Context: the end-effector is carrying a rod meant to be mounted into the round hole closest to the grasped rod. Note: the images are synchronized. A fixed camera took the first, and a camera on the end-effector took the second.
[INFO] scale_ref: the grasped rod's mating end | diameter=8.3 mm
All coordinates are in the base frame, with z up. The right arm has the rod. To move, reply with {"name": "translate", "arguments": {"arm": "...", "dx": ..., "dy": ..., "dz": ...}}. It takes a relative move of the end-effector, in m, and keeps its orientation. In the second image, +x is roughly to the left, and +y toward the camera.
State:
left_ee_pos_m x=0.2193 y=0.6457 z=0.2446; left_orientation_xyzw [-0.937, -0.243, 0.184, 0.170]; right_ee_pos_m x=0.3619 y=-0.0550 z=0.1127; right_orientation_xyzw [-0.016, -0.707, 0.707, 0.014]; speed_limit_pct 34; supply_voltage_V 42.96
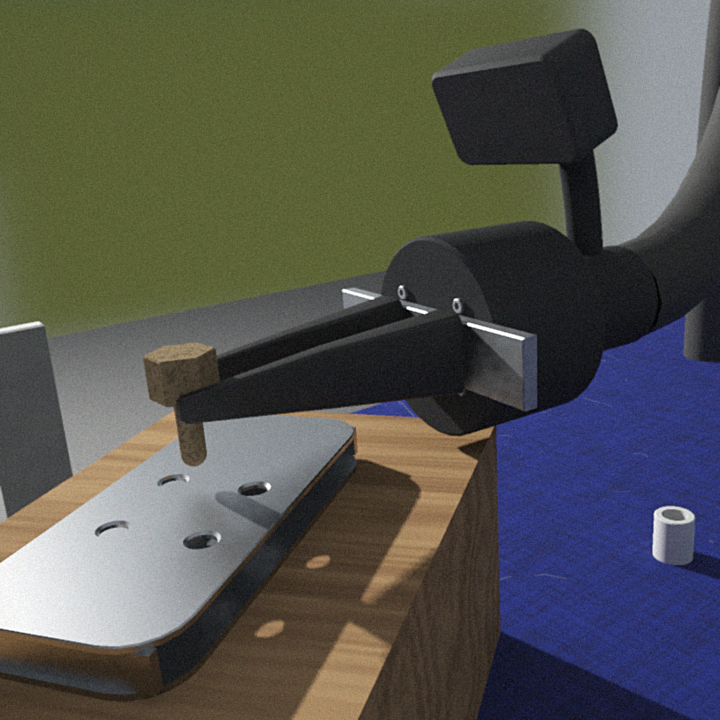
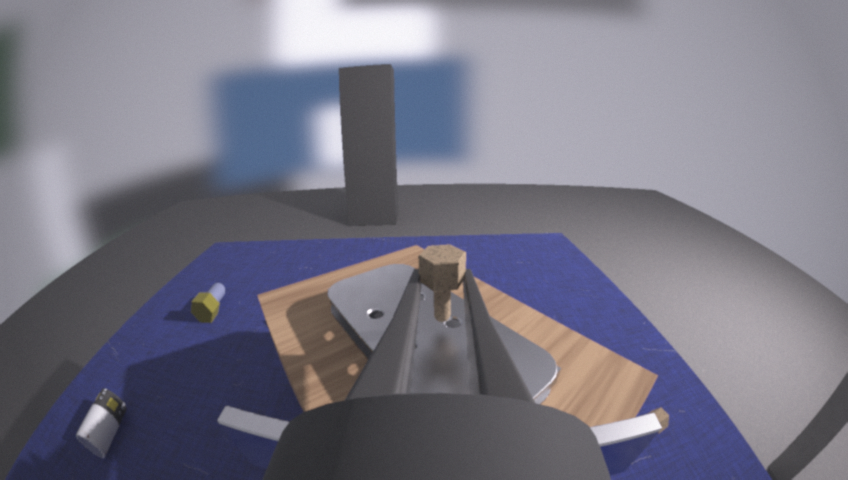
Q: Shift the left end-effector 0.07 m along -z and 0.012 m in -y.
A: {"name": "translate", "arguments": {"arm": "left", "dx": 0.0000, "dy": -0.0120, "dz": -0.0700}}

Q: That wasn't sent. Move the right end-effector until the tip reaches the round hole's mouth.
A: {"name": "translate", "arguments": {"arm": "right", "dx": -0.0061, "dy": -0.0060, "dz": -0.0058}}
